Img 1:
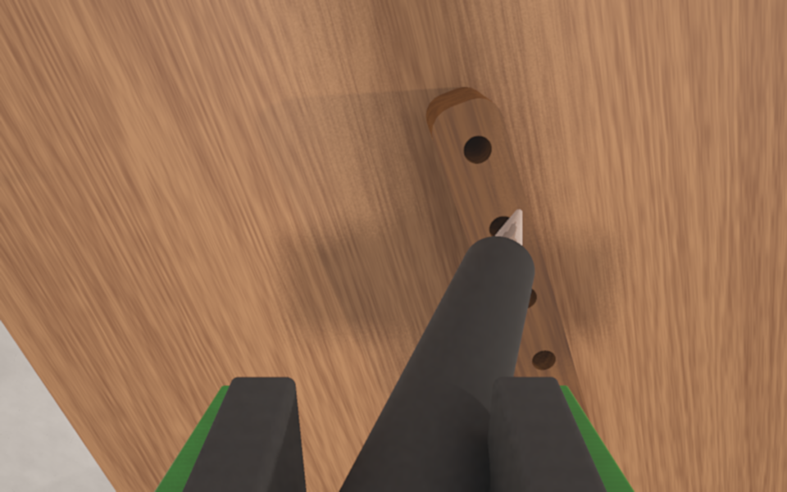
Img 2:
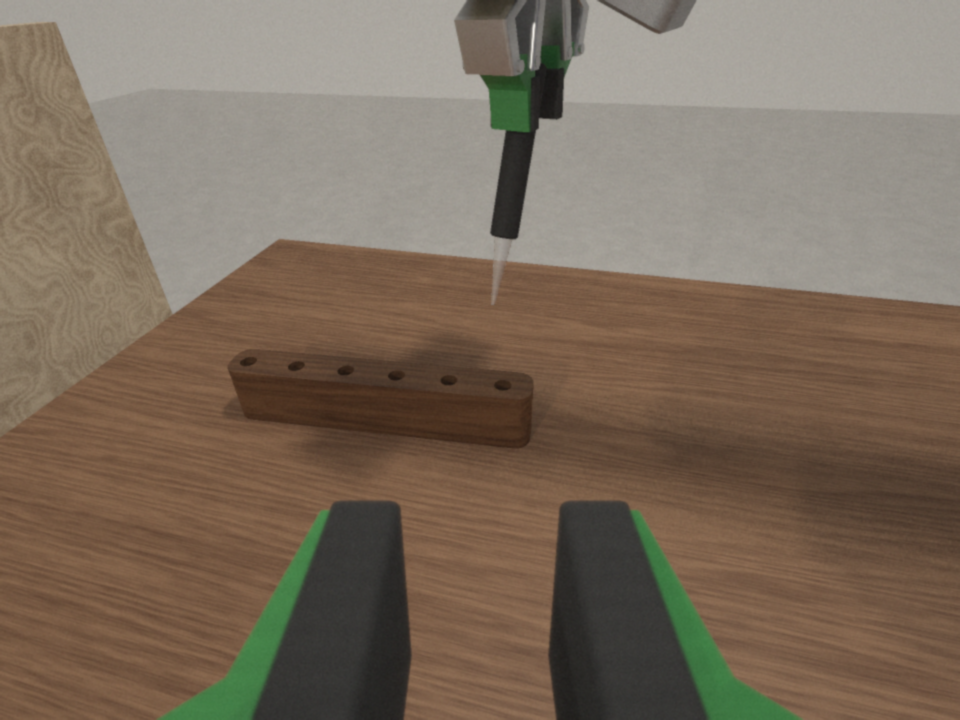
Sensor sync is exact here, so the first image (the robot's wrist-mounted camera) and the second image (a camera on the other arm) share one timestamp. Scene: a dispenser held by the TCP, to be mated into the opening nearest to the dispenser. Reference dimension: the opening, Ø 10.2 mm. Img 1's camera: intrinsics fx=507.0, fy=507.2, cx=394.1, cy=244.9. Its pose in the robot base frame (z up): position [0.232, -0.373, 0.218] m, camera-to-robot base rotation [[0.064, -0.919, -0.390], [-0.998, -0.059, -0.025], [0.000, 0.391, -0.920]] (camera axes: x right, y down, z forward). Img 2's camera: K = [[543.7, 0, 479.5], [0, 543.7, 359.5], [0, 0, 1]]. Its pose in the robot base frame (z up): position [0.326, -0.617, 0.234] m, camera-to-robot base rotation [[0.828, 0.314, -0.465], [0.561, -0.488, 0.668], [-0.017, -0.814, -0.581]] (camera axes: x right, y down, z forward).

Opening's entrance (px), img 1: [477, 149]
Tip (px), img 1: [518, 212]
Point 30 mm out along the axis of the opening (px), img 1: [492, 171]
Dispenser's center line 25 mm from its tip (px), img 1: [505, 248]
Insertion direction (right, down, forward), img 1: [0.00, -0.39, 0.92]
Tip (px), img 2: [492, 304]
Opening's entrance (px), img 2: [502, 385]
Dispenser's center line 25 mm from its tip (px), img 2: [500, 257]
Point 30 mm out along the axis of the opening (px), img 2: [503, 342]
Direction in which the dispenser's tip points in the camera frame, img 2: [-0.15, 0.94, 0.32]
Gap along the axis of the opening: 53.9 mm
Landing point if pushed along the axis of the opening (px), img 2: [493, 385]
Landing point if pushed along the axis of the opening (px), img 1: [485, 163]

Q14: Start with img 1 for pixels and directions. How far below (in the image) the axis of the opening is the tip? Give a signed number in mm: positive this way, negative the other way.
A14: +4.8

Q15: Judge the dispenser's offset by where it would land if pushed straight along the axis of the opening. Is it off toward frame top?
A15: No

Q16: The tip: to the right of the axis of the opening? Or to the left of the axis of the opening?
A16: Right

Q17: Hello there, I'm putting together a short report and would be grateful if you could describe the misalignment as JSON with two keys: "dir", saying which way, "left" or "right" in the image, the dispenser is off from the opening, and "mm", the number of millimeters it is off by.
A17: {"dir": "right", "mm": 3.0}

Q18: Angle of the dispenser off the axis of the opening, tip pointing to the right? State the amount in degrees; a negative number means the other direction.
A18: +19

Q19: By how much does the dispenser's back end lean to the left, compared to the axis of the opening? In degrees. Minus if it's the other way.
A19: +19
